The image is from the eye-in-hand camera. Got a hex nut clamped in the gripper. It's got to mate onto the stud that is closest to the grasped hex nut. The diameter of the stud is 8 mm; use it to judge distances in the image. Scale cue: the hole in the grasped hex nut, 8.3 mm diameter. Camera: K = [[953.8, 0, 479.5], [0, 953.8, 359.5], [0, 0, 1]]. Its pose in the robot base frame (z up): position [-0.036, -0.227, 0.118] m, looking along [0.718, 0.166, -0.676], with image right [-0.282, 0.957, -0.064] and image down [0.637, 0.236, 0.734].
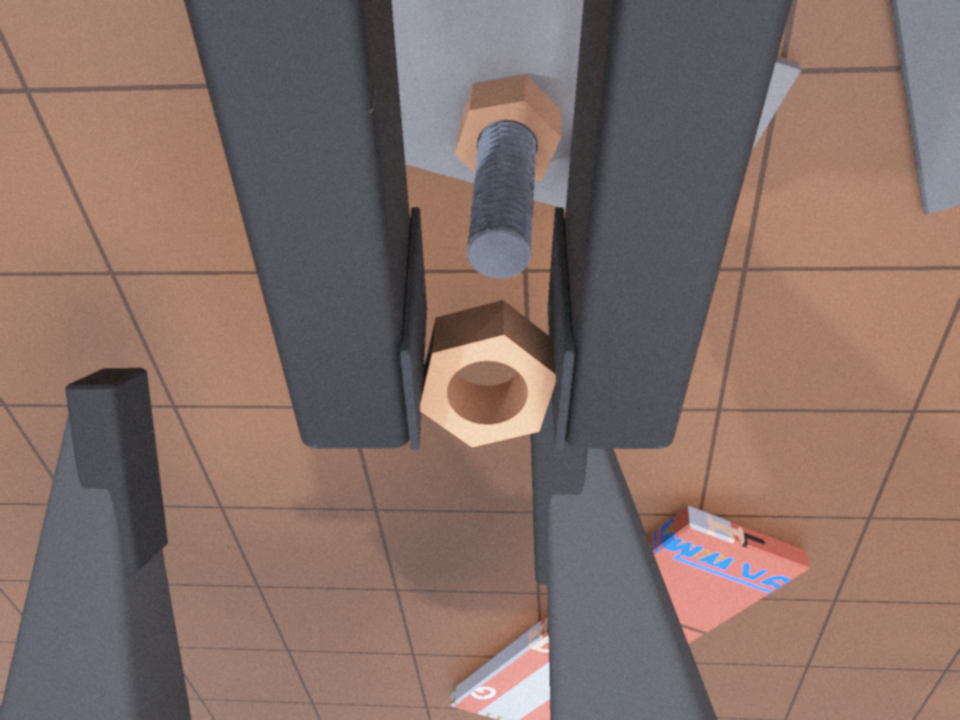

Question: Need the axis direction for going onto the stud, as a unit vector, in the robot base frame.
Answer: [0.00, 0.00, -1.00]
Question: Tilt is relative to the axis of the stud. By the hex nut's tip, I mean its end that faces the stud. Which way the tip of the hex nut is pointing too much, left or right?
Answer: It points too much to the left.
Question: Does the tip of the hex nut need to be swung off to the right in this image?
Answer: Yes.
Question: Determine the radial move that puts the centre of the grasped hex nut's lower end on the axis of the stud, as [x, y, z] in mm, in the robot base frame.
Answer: [0.3, 0.5, 0.0]
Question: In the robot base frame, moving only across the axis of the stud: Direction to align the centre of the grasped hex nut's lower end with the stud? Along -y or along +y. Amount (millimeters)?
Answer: 0 mm
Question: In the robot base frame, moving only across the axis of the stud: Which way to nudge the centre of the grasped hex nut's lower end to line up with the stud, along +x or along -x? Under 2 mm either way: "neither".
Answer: neither
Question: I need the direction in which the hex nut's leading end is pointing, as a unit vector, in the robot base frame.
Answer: [0.21, 0.00, -0.98]
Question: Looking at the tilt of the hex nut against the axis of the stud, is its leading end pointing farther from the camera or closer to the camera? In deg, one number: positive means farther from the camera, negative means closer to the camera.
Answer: 12
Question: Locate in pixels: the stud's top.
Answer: (498, 255)
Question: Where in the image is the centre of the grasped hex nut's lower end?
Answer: (487, 354)
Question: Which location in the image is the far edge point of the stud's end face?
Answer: (496, 279)
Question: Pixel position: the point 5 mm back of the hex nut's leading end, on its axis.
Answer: (487, 382)
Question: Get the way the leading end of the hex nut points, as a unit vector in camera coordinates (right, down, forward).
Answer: [0.01, -0.59, 0.81]
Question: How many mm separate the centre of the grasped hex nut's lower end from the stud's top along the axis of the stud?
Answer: 17 mm
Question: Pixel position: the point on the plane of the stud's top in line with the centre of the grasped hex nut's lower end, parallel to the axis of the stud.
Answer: (495, 253)
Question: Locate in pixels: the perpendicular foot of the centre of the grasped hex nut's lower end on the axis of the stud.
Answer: (491, 357)
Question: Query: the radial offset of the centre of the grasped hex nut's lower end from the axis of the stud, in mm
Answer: 1
